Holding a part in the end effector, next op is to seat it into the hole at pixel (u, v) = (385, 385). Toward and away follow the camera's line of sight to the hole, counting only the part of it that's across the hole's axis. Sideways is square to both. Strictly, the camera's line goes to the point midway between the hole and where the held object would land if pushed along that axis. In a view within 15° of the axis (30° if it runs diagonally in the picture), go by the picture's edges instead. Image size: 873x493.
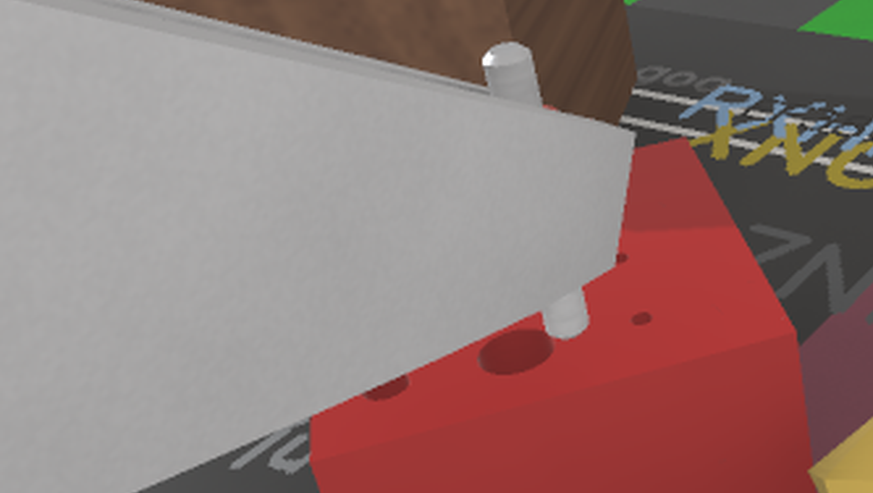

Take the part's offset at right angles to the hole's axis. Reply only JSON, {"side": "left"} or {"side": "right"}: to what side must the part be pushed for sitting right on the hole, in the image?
{"side": "left"}

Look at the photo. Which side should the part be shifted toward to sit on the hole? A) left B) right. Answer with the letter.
A

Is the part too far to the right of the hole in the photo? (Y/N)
Y
